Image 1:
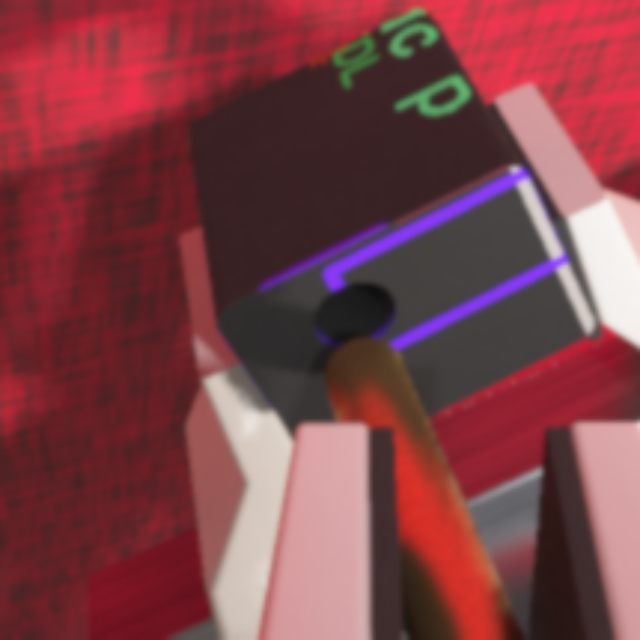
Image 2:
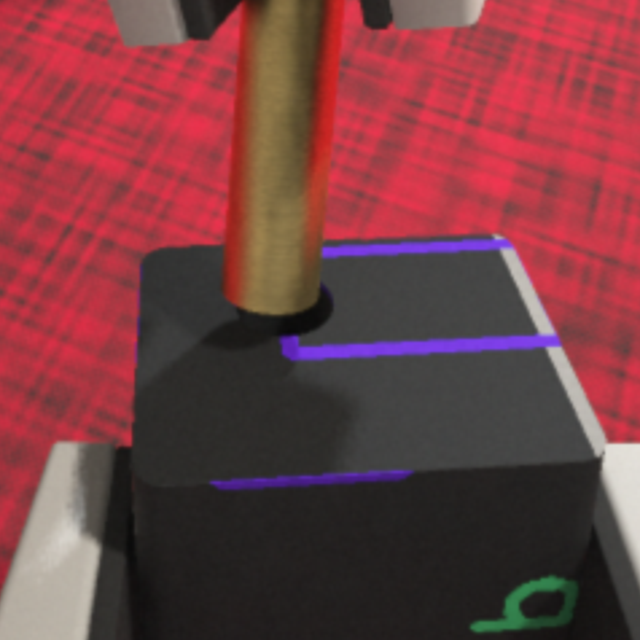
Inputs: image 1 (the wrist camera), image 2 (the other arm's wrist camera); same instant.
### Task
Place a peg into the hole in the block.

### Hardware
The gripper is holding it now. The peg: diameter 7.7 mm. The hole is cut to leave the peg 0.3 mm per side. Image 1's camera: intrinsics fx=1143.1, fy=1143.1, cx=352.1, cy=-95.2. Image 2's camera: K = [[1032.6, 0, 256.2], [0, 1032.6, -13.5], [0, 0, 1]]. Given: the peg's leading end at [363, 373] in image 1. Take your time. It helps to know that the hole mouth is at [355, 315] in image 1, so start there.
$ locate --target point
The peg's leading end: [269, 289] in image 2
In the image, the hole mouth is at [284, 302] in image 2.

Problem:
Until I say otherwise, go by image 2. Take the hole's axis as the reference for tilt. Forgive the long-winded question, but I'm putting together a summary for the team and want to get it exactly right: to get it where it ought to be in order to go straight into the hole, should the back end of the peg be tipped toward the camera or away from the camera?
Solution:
Toward
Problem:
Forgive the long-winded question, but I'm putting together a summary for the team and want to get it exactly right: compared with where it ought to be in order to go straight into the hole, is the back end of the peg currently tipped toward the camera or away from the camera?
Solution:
Away
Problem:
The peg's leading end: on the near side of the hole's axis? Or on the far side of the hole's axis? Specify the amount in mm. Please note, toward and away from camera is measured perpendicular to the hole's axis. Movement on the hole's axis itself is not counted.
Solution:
Near side, 3.4 mm
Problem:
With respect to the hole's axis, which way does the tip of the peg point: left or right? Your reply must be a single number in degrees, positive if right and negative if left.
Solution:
-4
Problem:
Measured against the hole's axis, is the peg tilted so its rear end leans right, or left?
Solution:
Right
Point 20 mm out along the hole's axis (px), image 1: [408, 487]
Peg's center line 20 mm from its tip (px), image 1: [418, 516]
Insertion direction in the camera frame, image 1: [-0.22, -0.39, 0.89]
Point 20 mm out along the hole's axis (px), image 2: [287, 89]
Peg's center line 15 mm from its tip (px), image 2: [284, 106]
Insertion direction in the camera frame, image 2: [0.00, 0.92, 0.39]
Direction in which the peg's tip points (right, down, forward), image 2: [-0.07, 0.98, 0.18]
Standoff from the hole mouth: 4.0 mm
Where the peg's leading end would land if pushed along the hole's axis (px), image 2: [269, 330]
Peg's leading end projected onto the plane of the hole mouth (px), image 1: [354, 343]
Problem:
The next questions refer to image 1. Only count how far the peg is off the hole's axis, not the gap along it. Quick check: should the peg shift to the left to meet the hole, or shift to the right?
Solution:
It should shift to the right.
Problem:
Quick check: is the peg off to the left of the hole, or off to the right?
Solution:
It's off to the left.
